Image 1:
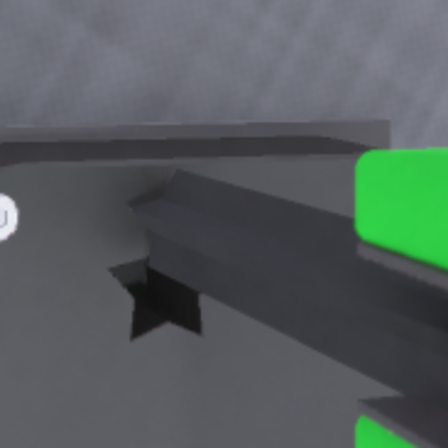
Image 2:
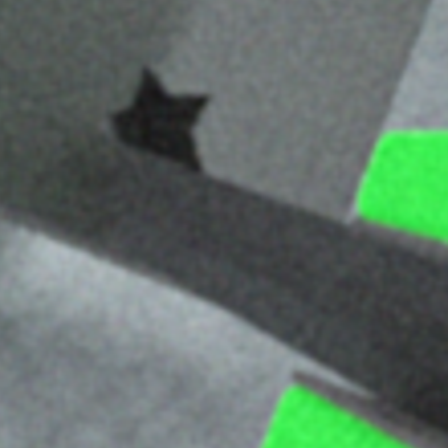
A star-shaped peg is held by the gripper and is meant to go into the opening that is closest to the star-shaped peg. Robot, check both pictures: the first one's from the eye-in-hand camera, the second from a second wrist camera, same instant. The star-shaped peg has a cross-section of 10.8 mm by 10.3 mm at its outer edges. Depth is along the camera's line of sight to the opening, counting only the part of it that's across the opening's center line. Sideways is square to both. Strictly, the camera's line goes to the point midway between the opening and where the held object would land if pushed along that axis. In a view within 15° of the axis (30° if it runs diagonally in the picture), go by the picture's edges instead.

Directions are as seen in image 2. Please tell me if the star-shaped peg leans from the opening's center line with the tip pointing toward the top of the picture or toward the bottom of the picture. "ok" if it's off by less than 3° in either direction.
ok

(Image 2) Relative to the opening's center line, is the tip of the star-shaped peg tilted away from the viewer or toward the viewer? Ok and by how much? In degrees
0°

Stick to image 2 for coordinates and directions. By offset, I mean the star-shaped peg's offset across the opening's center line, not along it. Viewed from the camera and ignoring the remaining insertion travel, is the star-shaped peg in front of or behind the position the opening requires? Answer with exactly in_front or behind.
in_front

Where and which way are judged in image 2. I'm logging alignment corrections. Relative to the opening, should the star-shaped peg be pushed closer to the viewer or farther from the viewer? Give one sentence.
It should be pushed farther from the viewer.

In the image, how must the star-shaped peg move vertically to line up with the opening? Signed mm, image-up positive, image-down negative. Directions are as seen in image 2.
+7.5 mm
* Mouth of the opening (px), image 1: [168, 286]
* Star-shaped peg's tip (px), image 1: [177, 221]
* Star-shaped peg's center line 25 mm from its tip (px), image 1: [268, 256]
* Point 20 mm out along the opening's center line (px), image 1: [234, 326]
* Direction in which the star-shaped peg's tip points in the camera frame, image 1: [-0.33, 0.02, 0.94]
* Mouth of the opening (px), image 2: [158, 129]
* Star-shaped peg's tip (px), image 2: [140, 199]
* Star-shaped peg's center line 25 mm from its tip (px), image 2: [232, 241]
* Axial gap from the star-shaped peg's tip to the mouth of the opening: 3.0 mm
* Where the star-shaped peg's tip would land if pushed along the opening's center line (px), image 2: [131, 195]
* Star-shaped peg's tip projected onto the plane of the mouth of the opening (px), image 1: [168, 217]

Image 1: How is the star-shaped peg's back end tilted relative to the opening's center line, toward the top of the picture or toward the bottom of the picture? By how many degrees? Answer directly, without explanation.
1° up

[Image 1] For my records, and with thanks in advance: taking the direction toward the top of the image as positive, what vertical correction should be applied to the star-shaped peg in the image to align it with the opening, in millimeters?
-6.6 mm

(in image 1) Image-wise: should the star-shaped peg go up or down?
Down
